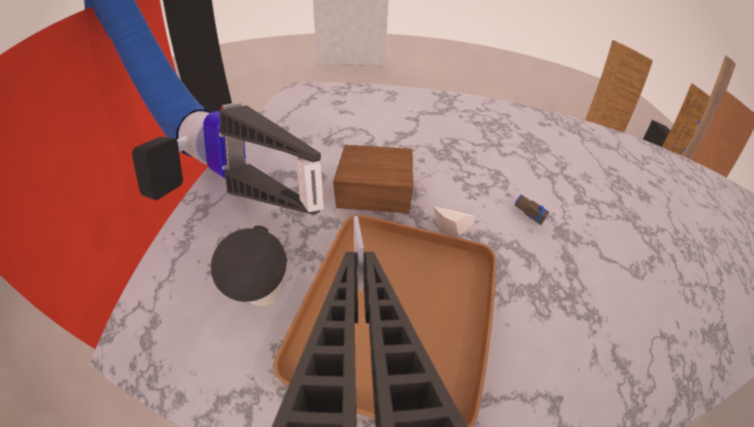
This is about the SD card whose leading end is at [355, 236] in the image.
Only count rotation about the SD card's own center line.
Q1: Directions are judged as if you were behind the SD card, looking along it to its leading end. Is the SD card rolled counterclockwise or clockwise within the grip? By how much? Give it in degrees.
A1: Clockwise, 0.2°
